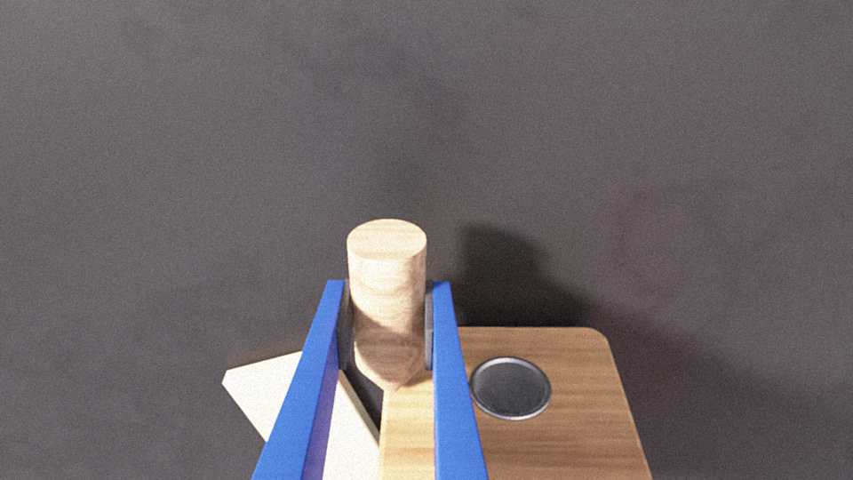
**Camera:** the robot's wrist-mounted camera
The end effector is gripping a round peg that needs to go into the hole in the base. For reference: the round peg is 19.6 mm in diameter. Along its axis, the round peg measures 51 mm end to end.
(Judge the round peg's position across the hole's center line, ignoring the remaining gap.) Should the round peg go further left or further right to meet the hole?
right
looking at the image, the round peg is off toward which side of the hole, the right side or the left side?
the left side
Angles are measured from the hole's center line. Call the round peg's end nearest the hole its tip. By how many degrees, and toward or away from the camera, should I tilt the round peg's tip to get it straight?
2 degrees, away from the camera.
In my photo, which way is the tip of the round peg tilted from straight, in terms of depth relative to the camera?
Toward the camera
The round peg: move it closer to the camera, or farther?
Farther
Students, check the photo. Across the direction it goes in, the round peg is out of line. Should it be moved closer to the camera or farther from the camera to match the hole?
Farther
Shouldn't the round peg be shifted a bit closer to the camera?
No
